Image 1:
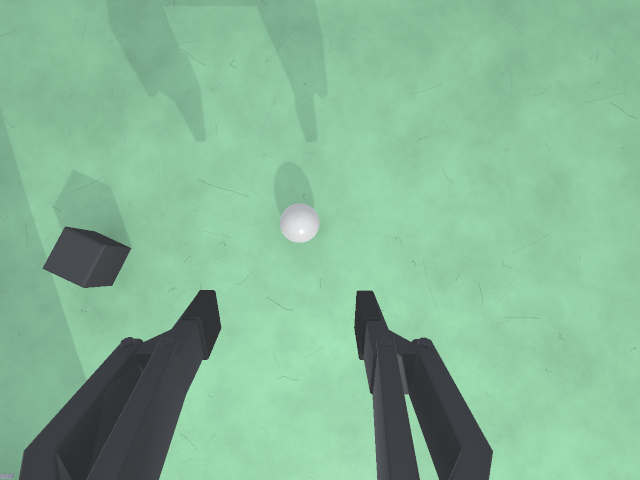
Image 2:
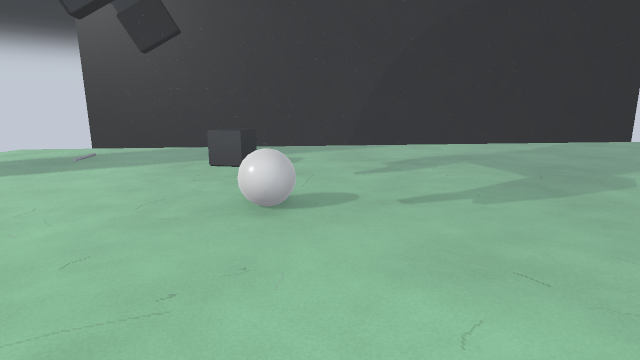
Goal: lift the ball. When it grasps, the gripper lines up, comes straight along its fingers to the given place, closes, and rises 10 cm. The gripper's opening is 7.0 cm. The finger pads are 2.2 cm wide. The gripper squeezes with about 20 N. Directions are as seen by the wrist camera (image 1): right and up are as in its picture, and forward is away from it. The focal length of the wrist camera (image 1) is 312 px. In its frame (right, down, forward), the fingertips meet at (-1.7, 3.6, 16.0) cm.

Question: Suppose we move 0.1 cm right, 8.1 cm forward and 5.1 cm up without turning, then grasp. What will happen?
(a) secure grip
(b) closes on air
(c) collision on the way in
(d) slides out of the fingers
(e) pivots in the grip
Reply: a

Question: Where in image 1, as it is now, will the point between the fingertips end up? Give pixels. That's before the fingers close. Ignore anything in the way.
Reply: (298, 220)

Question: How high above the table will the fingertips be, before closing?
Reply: 1.2 cm
